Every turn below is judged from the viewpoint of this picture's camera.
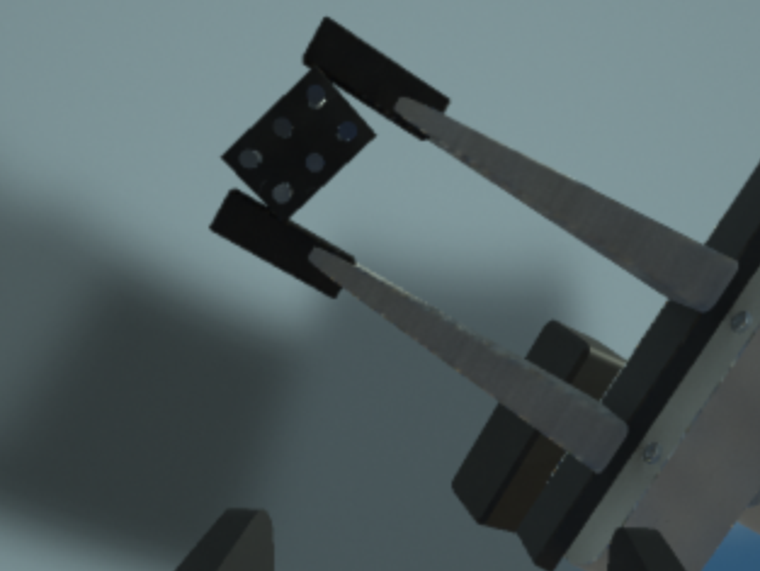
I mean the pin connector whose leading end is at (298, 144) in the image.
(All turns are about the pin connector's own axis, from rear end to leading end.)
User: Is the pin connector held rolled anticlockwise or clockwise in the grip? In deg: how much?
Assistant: clockwise, 17 deg
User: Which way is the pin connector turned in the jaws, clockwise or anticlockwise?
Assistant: clockwise
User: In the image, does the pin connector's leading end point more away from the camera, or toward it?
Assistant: toward
